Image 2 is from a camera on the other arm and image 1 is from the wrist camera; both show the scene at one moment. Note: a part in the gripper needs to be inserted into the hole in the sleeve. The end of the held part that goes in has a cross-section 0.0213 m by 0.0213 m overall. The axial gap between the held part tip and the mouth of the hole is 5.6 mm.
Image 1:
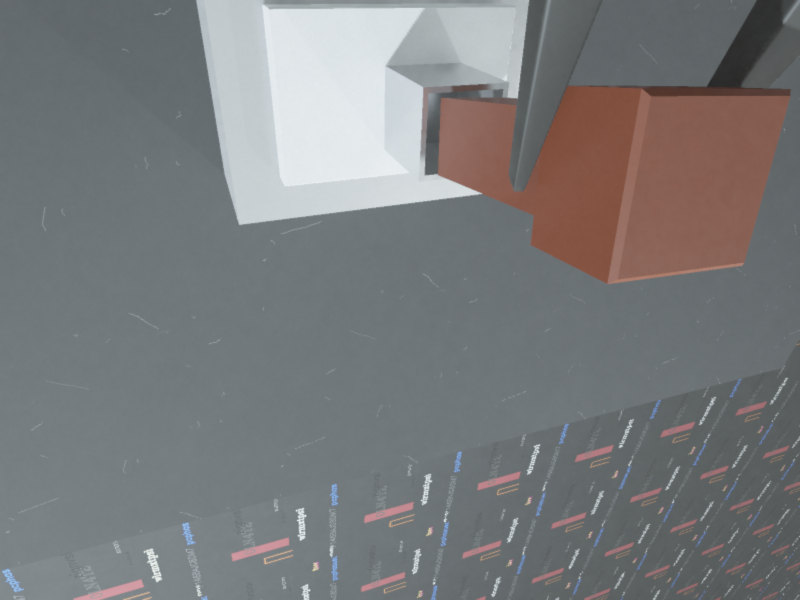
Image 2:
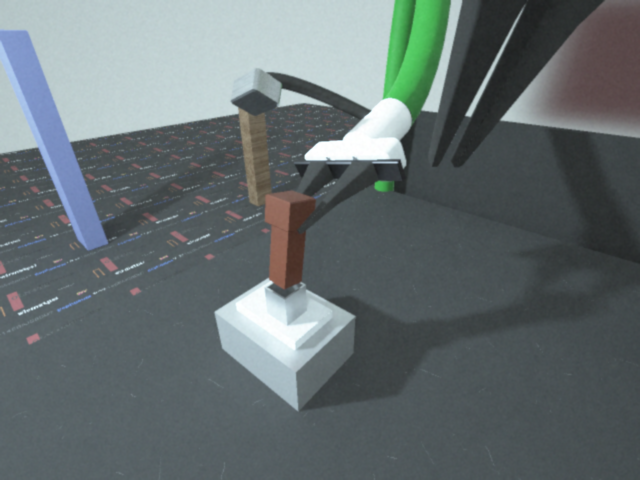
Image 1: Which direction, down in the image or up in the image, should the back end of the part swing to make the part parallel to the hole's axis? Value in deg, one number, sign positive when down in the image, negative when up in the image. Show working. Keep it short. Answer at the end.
Tip at [472, 136]
50 mm back along its center line: [580, 161]
If it were straight, that would be at [577, 202]
The difference has a component of 36.3 px up in the image
At about 4.97 px/mm, that's 36.3 / 4.97 = 7.3 mm
Its back end leans asin(7.3 / 50) = 8° that way, so its tip points down in the image
So: 8
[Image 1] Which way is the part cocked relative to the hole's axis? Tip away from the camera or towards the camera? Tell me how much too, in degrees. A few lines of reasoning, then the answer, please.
If it were straight, the part would be seen about 33° from end-on
It's seen about 28° from end-on
Its back end leans 33 - 28 = 5° towards the camera, so its tip points away from the camera
So: away, 5°
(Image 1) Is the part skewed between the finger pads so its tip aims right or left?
left
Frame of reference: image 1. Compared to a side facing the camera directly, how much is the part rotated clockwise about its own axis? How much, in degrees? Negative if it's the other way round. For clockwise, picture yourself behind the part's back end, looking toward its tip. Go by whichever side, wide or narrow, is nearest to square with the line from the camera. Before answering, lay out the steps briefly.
Across its tip, its midline runs from [470, 173] to [475, 97]
Square to the camera, that would run from [463, 173] to [482, 98]
So it's rolled about 12° counterclockwise
So: -12
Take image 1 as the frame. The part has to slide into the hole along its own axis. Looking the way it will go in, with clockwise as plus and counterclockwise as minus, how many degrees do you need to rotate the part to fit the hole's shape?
-3°
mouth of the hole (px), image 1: [463, 133]
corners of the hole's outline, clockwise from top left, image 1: [428, 93], [503, 88], [493, 168], [424, 175]
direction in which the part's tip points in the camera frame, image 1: [-0.34, -0.37, 0.86]
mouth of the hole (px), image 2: [285, 286]
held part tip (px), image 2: [285, 281]
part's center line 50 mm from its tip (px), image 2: [288, 230]
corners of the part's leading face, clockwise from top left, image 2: [269, 280], [286, 273], [301, 282], [284, 289]
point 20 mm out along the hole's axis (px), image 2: [283, 268]
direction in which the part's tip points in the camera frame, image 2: [-0.10, 0.92, 0.37]
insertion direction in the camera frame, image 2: [0.00, 0.86, 0.50]
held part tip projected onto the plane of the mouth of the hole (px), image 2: [285, 285]
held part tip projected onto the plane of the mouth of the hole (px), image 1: [464, 131]
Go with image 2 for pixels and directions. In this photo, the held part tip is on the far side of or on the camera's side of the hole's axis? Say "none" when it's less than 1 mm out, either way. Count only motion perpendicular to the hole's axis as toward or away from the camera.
none
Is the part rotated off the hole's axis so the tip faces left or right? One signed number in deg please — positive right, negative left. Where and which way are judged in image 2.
-7
